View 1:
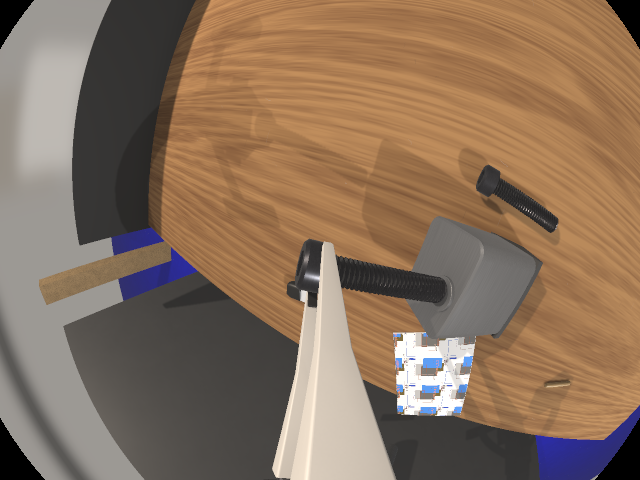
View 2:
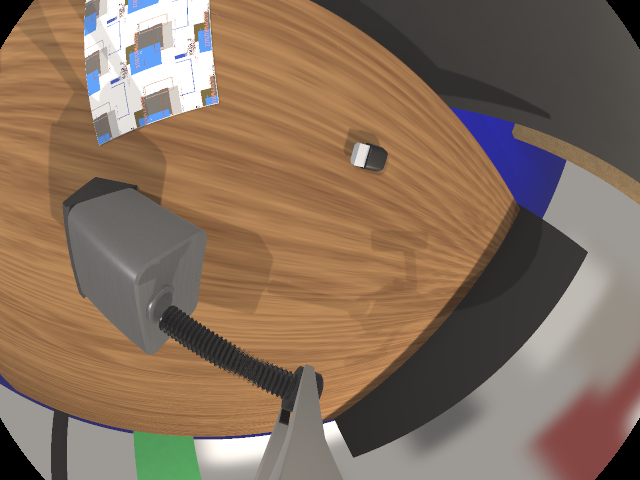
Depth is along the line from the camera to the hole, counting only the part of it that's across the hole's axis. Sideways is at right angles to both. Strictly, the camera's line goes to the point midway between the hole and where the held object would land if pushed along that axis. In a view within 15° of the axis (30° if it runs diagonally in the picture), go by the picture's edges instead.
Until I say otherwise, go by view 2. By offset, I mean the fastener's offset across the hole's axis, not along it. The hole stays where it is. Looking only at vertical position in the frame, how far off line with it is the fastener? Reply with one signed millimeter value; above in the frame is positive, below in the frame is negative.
-4.9 mm
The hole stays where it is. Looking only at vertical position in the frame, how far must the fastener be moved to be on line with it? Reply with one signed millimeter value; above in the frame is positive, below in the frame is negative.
+4.9 mm
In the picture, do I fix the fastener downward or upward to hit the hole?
Fix it upward in the picture.
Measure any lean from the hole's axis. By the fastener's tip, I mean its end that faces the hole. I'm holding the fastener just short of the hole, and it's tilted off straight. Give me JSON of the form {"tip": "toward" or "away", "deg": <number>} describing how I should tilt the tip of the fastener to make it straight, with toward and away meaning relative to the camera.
{"tip": "away", "deg": 2}
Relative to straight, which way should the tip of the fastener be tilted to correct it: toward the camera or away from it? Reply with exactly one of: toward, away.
away
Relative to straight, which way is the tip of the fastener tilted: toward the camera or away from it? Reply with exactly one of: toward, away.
toward
